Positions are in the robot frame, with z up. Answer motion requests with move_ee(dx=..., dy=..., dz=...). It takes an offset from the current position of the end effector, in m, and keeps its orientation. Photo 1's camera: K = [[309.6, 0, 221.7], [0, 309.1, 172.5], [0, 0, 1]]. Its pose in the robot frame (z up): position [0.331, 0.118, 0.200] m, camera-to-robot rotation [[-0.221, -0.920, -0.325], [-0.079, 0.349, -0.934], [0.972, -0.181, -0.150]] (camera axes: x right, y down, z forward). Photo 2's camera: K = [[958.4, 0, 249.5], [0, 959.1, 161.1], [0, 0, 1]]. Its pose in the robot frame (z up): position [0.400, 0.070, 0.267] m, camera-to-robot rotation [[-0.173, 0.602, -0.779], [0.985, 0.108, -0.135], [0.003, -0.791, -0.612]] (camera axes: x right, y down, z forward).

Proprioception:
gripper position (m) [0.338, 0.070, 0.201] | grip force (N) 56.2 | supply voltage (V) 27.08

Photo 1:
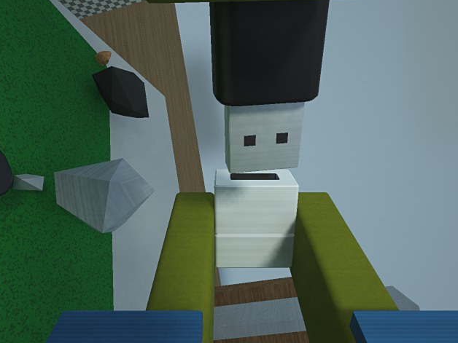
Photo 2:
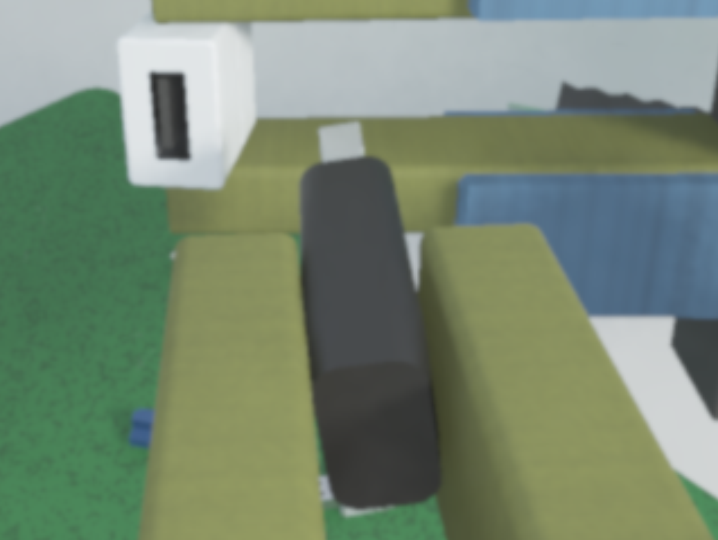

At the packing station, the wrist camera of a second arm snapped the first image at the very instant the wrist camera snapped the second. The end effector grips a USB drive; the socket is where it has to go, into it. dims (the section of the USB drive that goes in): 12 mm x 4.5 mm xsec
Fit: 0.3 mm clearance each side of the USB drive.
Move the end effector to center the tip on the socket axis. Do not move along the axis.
move_ee(dx=0.000, dy=-0.024, dz=0.000)
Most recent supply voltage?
27.08 V
